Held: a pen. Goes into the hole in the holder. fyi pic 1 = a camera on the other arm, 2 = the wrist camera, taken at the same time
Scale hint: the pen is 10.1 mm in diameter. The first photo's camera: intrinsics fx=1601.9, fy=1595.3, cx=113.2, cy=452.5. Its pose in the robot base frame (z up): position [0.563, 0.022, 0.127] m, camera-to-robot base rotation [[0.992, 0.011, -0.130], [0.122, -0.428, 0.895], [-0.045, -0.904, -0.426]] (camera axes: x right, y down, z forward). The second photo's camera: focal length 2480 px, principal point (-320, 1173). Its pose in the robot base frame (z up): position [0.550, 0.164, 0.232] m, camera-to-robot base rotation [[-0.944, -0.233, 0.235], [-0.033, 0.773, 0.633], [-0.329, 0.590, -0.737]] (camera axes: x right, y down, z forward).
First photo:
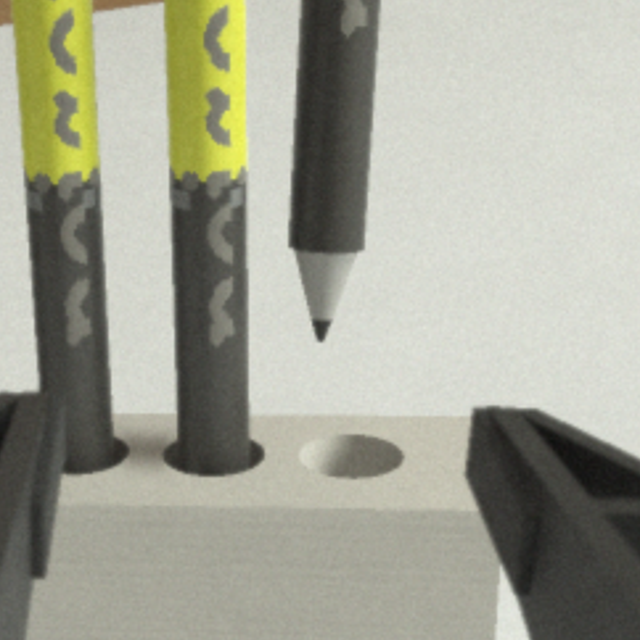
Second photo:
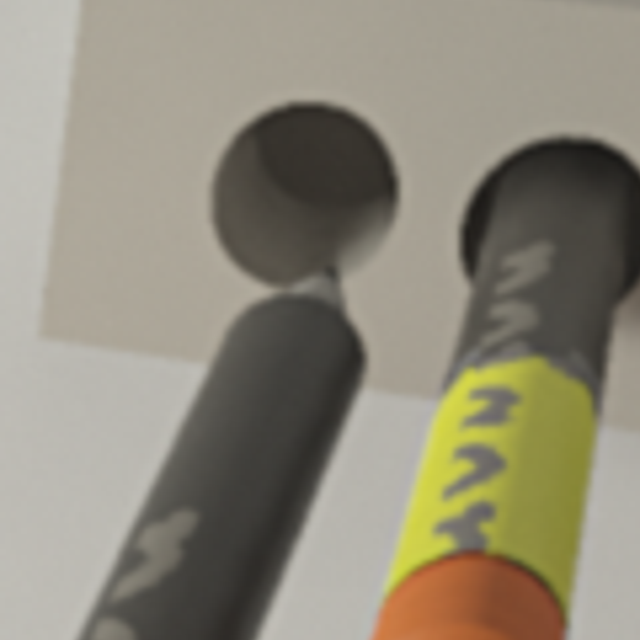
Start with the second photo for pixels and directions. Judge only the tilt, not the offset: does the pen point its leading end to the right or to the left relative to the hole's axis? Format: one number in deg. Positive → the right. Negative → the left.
0
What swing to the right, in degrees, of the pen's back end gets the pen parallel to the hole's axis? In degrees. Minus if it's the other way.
0
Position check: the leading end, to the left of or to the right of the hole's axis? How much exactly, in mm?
right, 4.2 mm
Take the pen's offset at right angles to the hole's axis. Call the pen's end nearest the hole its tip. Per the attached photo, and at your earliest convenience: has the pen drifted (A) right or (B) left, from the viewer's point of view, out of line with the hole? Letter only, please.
A
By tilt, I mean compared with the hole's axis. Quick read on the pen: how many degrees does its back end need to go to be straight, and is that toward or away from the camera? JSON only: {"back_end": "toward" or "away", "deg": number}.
{"back_end": "toward", "deg": 10}
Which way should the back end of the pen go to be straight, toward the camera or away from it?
Toward the camera, by 10°.
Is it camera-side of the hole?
Yes.
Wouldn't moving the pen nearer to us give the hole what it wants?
No
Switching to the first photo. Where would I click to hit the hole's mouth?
(351, 455)
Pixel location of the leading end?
(320, 341)
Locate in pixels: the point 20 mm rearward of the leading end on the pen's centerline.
(329, 192)
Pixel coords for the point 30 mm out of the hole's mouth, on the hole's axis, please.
(355, 249)
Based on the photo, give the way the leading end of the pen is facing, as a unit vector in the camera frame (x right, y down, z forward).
[-0.02, 0.96, 0.28]
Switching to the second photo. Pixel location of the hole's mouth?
(303, 198)
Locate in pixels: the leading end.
(331, 274)
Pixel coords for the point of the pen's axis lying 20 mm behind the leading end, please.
(268, 416)
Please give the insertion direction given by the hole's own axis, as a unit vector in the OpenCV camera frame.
[0.33, -0.59, 0.74]
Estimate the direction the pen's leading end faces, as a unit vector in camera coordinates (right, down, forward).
[0.37, -0.70, 0.61]
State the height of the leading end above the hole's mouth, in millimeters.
17.3 mm
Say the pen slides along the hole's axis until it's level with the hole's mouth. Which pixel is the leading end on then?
(362, 201)
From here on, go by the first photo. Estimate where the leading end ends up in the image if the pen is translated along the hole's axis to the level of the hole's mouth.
(319, 456)
